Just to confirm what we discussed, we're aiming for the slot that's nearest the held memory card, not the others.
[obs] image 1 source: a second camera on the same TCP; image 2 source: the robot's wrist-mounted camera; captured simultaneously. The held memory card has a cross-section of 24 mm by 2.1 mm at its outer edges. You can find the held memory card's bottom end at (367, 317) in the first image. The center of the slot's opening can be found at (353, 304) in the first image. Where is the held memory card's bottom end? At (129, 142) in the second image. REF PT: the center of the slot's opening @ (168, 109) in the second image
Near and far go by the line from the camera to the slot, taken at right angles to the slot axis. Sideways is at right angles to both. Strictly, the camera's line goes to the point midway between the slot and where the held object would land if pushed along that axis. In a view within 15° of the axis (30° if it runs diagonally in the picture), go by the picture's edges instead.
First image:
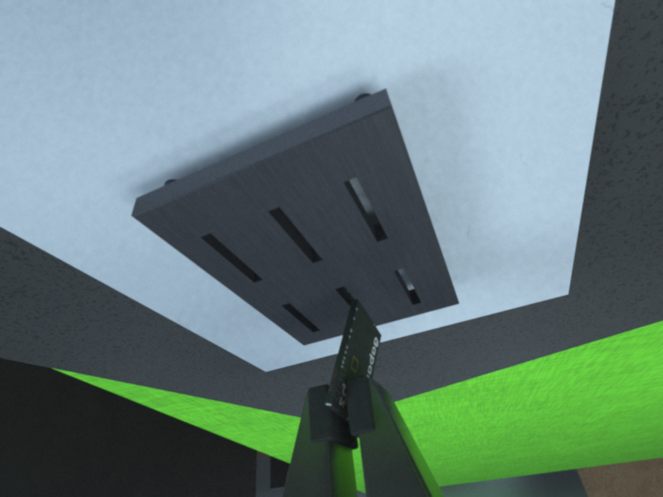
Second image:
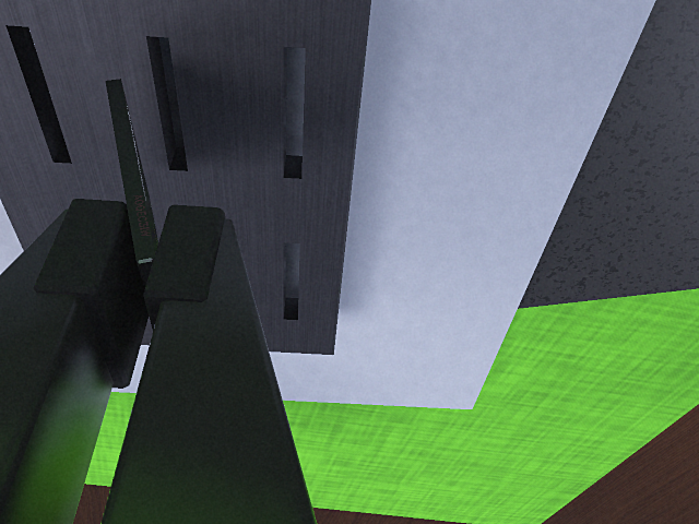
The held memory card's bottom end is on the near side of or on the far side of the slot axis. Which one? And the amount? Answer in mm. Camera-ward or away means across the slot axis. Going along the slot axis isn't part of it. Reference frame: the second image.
far side, 3 mm

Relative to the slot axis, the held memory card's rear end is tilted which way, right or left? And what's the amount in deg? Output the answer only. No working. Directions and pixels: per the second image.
right, 20°

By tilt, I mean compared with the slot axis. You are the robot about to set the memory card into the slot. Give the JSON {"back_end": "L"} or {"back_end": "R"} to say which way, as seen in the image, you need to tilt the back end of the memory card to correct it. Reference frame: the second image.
{"back_end": "L"}
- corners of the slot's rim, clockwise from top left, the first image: (334, 289), (344, 286), (369, 317), (361, 319)
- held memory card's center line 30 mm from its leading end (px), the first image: (346, 411)
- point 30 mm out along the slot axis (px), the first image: (365, 392)
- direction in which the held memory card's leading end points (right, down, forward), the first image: [0.26, -0.79, 0.55]
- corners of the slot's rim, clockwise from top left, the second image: (145, 36), (168, 37), (187, 171), (169, 170)
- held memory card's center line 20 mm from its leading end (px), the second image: (148, 243)
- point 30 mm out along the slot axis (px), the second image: (121, 247)
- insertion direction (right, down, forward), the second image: [0.01, -0.75, 0.67]
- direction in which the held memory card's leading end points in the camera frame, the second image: [-0.31, -0.79, 0.53]
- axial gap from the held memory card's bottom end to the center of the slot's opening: 7 mm
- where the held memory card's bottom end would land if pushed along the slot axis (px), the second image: (140, 114)
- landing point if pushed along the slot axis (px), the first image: (364, 298)
